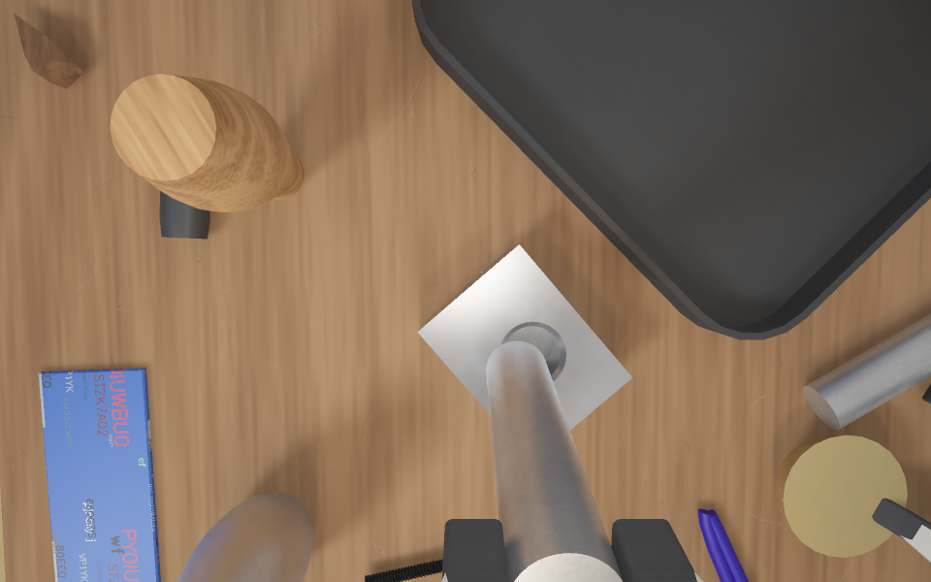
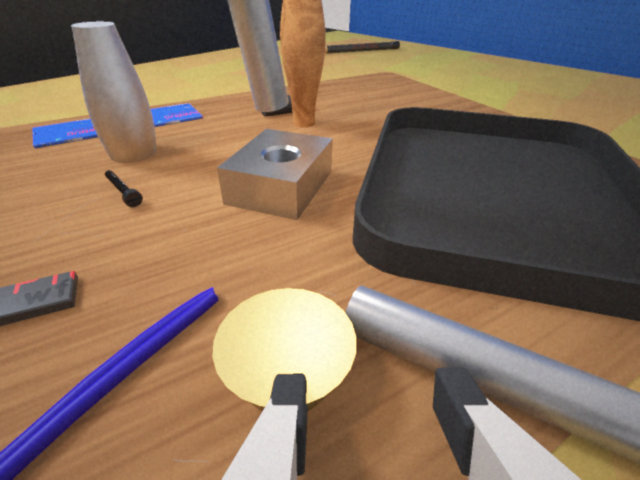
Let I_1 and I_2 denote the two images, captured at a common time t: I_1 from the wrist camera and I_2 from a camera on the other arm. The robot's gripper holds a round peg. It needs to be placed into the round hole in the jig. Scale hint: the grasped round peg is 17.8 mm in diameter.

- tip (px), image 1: x=516, y=369
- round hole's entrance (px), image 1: x=532, y=355
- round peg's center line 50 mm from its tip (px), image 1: x=533, y=449
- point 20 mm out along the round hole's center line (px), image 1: x=540, y=366
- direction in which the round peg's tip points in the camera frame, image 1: [0.00, -0.23, 0.97]
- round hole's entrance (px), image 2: x=280, y=153
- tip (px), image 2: x=271, y=104
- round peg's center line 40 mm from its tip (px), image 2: x=252, y=18
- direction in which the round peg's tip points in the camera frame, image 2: [0.14, 0.74, 0.66]
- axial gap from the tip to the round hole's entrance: 24.4 mm
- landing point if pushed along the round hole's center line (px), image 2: x=274, y=148
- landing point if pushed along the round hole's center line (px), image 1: x=509, y=355
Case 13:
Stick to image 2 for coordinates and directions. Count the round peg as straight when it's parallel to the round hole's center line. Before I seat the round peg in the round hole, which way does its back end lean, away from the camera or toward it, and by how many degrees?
Toward the camera, by 3 degrees.
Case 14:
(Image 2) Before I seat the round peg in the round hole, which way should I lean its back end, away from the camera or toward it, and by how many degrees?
Away from the camera, by 3 degrees.
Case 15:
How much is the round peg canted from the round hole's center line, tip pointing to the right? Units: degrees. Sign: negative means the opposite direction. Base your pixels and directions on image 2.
9
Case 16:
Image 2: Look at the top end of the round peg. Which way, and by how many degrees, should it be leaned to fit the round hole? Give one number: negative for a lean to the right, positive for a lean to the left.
-9°
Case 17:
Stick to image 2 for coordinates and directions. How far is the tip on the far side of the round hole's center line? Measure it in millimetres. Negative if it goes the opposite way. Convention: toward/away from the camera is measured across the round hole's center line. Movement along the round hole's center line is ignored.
6.9
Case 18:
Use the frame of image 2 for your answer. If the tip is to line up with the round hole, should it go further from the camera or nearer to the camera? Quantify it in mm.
nearer, 6.9 mm
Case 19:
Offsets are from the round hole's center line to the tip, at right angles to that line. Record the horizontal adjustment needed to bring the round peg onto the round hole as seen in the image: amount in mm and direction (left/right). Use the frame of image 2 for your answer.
3.2 mm right
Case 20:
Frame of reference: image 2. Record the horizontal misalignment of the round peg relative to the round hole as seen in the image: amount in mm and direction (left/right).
3.2 mm left
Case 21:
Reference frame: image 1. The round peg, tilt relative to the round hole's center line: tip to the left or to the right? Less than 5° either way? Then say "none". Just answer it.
none
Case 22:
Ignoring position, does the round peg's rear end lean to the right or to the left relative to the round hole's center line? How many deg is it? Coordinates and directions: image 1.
left, 1°
